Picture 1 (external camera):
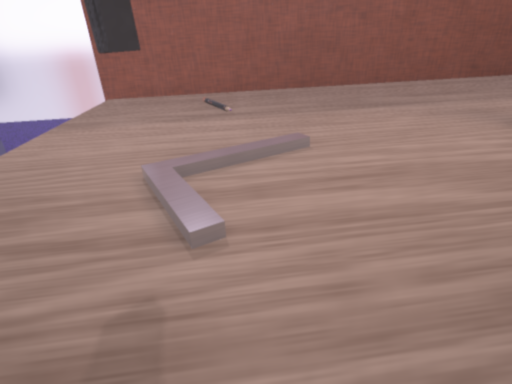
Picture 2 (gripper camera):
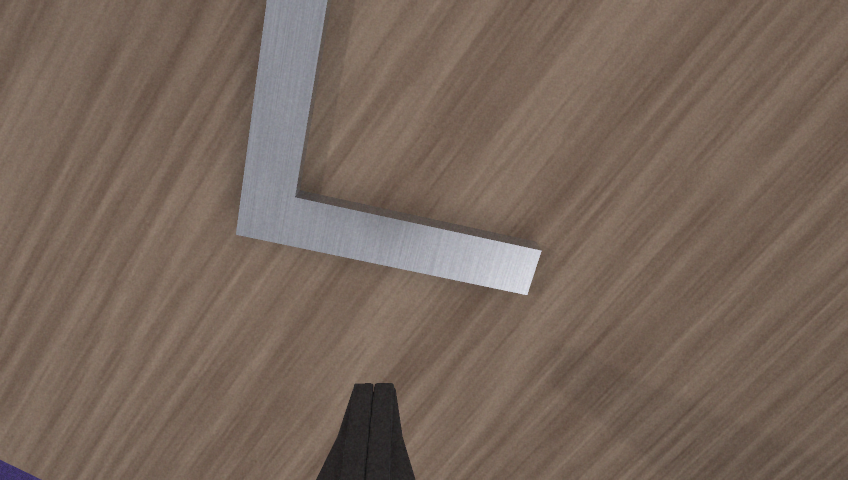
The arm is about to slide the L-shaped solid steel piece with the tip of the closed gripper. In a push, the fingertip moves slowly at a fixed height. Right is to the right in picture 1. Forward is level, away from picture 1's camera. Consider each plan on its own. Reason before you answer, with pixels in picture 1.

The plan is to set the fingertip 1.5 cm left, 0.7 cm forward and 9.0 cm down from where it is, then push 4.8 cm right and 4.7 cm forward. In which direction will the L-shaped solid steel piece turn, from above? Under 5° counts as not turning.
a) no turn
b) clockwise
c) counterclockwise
Center of mass: (217, 168)
Path: (133, 198) to (212, 170)
Looking along the push, its line passes 0.1 cm left of the center of mass.
That leaves almost no lever to turn it.
Answer: a

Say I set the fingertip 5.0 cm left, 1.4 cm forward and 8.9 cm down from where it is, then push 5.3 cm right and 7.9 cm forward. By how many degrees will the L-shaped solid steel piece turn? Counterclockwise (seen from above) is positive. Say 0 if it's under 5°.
Center of mass: (217, 168)
Path: (88, 194) to (187, 154)
Looking along the push, its line passes 4.9 cm left of the center of mass.
Pushing on the left turns it clockwise.
Answer: -26
